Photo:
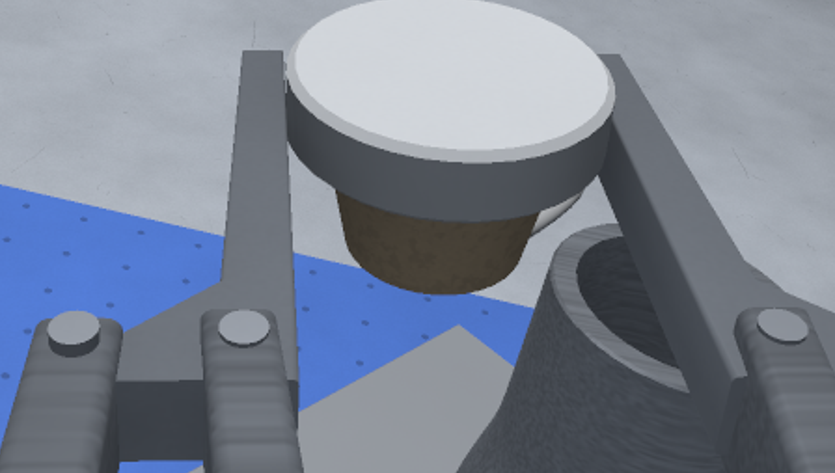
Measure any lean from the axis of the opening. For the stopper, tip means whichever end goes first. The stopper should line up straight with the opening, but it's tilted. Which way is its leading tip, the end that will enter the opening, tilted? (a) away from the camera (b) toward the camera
a
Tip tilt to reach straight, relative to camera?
4° toward the camera.
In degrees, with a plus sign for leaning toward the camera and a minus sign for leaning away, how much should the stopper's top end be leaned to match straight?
-4°
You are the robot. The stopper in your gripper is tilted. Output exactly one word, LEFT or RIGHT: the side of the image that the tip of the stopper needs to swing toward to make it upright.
LEFT
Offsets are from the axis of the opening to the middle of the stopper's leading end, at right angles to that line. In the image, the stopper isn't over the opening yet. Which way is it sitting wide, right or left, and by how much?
Left, 33 mm
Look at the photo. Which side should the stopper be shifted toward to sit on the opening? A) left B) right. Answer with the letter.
B
